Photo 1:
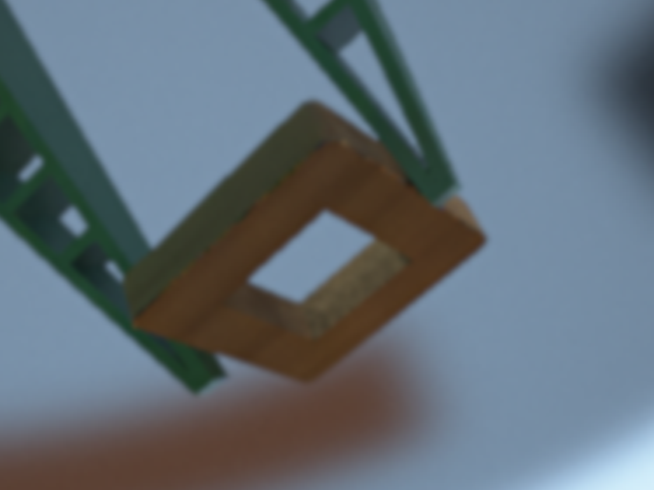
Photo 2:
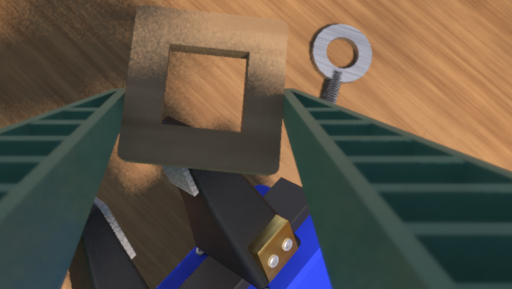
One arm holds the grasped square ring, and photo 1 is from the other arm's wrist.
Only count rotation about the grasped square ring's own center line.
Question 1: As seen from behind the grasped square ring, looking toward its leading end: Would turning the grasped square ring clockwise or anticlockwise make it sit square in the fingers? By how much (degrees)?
5.4° anticlockwise

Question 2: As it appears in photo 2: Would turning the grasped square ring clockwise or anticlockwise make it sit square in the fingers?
anticlockwise

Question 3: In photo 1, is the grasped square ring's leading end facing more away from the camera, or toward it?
toward
